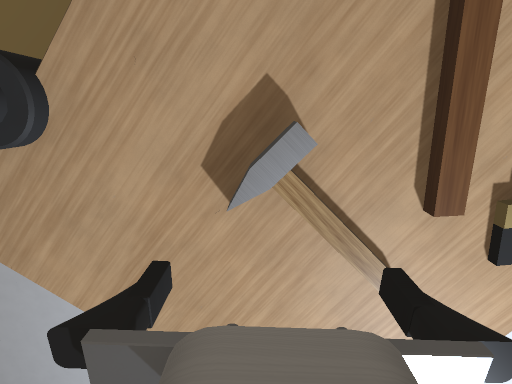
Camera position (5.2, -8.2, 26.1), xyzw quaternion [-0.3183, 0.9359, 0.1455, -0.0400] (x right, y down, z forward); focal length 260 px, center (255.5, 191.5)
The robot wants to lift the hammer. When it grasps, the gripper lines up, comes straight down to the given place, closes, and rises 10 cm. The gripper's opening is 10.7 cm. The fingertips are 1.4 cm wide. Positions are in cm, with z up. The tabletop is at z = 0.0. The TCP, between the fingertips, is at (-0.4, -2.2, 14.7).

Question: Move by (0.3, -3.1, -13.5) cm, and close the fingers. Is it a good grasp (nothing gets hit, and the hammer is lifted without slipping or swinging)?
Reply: Yes

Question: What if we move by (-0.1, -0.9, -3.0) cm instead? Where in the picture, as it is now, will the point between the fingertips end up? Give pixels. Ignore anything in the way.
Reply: (283, 239)

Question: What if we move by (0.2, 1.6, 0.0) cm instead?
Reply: (254, 296)
